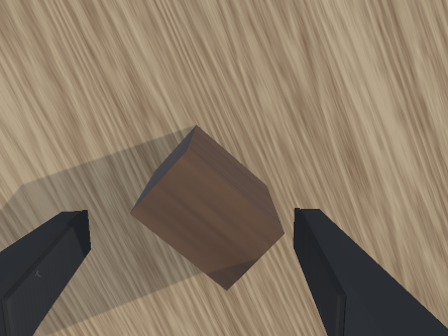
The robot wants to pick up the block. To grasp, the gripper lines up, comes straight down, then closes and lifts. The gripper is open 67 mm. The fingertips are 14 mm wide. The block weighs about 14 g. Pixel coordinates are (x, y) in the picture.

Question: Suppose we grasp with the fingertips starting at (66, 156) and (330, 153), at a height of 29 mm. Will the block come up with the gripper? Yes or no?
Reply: No
